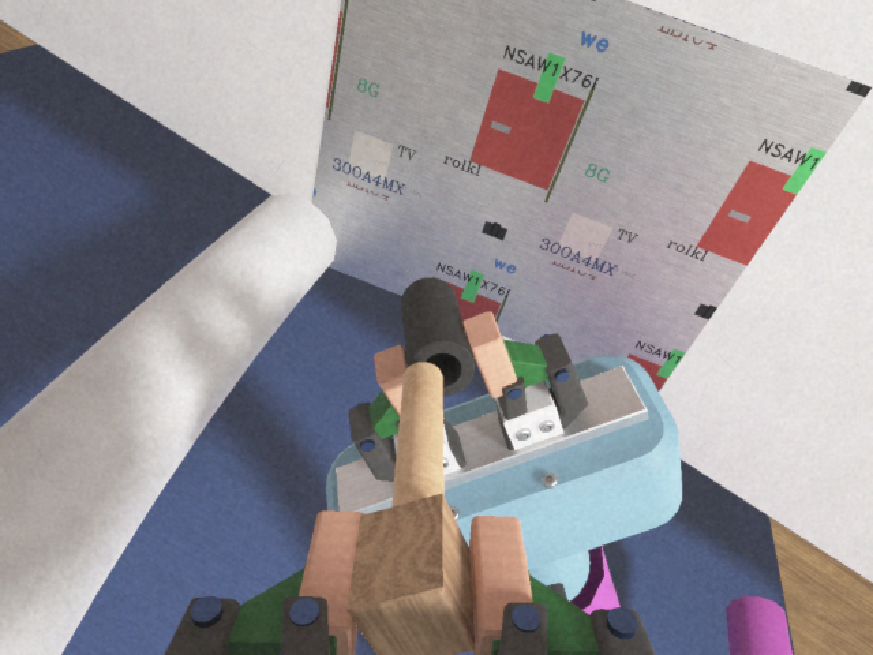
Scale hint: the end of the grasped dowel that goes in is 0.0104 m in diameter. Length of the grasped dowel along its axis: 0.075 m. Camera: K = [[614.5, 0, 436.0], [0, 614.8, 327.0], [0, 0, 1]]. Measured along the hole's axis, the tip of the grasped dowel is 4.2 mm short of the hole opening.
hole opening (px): (441, 370)
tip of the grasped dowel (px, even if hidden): (423, 376)
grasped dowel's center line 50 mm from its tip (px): (417, 517)
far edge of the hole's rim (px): (444, 387)
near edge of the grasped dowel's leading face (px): (420, 363)
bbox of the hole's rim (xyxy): [421, 353, 461, 387]
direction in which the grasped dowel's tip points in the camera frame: [0.00, -0.48, 0.88]
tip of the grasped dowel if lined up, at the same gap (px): (443, 379)
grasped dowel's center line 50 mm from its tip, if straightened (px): (442, 517)
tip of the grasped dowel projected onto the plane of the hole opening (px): (421, 368)
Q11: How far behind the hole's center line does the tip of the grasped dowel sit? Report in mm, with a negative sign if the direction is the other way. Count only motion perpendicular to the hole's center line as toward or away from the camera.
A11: -2
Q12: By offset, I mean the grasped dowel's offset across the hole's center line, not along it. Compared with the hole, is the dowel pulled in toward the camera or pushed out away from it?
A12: Pulled in
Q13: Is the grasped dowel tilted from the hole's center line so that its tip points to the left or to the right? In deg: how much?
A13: right, 6 deg
